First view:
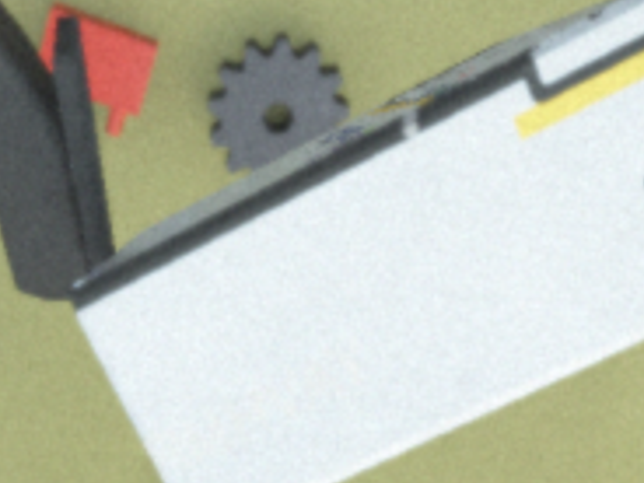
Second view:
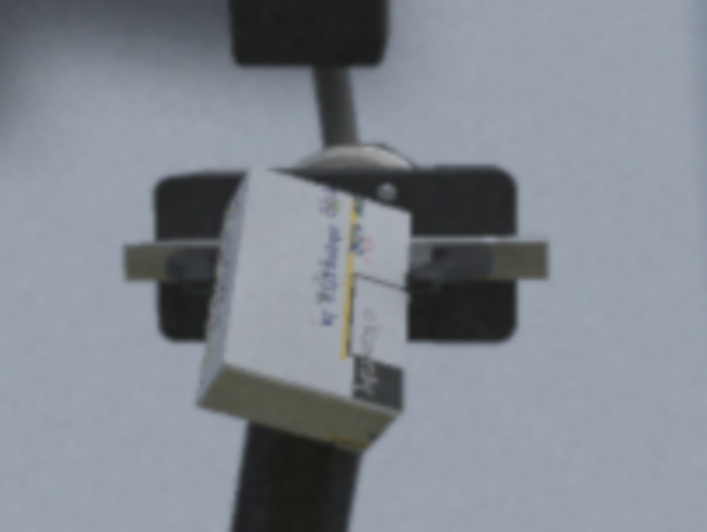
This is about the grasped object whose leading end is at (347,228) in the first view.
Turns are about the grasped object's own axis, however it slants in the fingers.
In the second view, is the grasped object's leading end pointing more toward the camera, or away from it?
toward
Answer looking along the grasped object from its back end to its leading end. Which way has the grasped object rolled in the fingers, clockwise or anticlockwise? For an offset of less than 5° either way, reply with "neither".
anticlockwise
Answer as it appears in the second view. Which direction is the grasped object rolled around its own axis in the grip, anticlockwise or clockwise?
clockwise
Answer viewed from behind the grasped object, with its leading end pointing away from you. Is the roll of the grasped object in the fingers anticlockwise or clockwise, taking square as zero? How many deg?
anticlockwise, 27°
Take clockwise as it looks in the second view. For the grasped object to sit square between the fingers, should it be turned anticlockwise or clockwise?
anticlockwise
